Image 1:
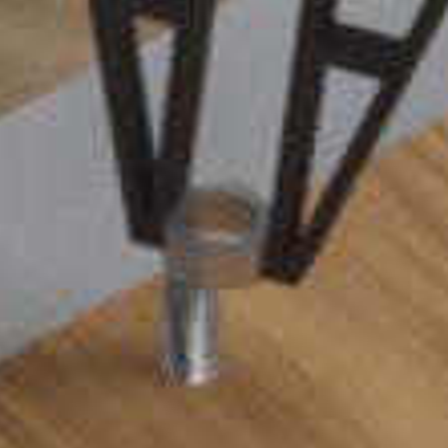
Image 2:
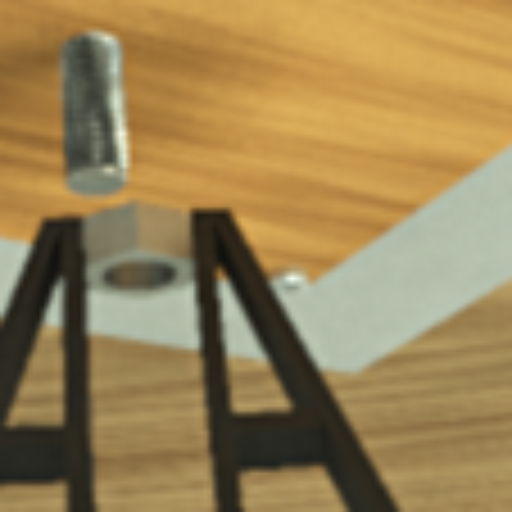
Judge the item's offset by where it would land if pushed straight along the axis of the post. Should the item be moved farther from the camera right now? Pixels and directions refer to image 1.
Yes

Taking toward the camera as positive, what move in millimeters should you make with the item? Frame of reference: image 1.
-2.9 mm

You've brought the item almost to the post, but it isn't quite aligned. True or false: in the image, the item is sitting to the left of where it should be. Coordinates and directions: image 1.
False
